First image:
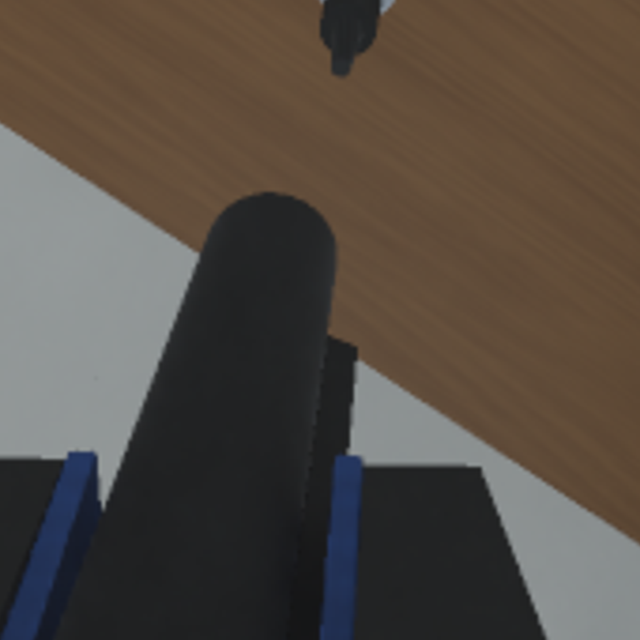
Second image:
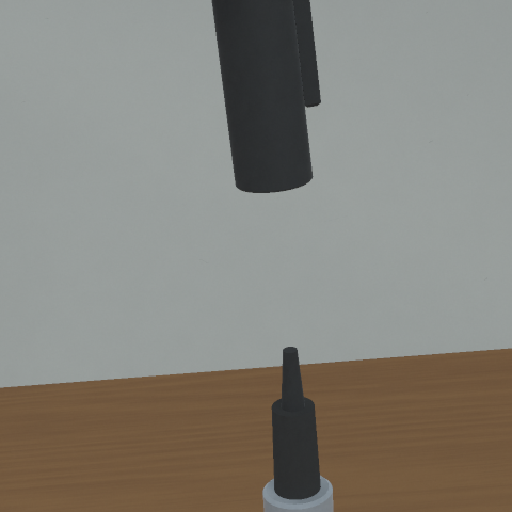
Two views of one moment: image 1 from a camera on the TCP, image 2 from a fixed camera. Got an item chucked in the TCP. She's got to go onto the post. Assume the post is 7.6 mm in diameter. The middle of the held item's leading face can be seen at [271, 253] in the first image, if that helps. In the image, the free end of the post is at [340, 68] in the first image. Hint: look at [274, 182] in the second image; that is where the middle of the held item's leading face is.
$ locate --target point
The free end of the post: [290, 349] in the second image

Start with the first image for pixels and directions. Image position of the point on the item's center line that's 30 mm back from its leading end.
[206, 508]

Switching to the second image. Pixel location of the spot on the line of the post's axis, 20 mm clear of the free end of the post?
[283, 233]

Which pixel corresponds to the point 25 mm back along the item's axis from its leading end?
[254, 14]

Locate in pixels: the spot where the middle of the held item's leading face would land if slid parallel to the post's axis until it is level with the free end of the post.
[284, 362]

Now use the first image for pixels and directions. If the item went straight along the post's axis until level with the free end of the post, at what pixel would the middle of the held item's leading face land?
[309, 90]

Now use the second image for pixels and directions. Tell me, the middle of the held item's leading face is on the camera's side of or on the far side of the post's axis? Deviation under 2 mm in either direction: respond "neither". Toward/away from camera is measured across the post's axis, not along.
Camera's side

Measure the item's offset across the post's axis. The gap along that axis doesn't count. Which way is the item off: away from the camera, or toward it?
toward

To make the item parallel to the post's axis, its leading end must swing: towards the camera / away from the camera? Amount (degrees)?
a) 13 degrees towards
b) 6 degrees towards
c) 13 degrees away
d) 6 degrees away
d

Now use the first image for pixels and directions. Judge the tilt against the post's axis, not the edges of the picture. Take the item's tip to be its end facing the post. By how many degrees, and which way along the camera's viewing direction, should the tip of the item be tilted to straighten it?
7° toward the camera

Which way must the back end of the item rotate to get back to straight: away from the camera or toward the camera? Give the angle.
Away from the camera, 7°
